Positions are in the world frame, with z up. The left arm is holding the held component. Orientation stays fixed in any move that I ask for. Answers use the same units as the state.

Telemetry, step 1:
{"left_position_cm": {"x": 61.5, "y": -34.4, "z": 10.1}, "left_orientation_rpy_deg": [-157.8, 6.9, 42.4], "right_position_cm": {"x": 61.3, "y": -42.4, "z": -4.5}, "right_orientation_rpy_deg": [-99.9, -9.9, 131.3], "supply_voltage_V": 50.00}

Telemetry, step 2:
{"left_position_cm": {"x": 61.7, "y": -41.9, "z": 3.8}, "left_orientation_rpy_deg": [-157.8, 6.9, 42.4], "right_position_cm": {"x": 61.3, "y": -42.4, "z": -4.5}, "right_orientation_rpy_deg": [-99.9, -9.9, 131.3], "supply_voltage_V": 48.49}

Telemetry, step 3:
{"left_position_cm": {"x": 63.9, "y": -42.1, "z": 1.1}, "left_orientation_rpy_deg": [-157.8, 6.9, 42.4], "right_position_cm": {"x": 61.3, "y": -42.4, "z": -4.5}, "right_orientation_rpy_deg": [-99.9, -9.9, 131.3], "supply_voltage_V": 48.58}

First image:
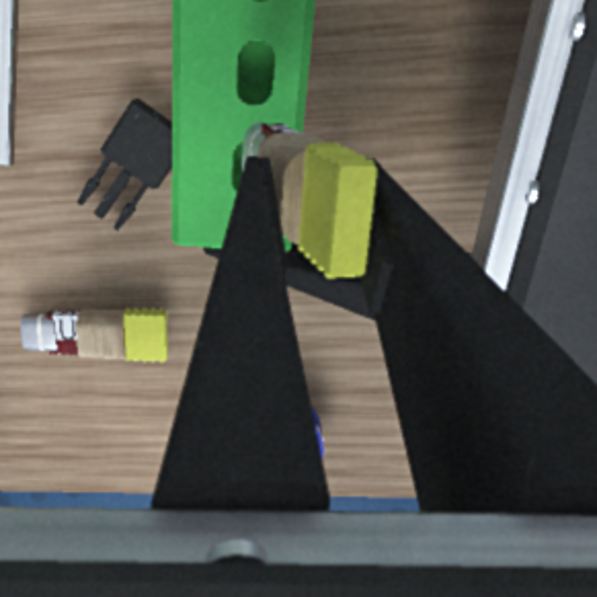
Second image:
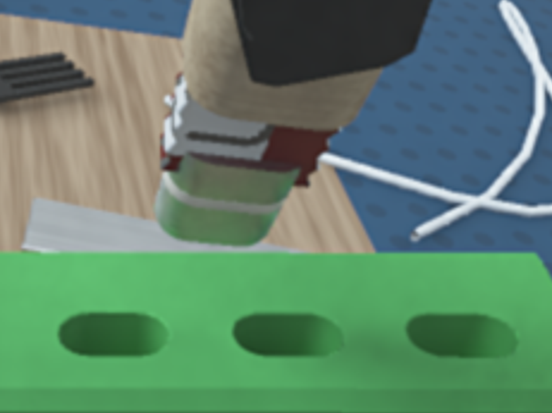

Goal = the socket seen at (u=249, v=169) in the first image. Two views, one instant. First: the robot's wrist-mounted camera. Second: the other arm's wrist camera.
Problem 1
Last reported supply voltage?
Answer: 48.58 V

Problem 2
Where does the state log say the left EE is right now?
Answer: {"x": 63.9, "y": -42.1, "z": 1.1}
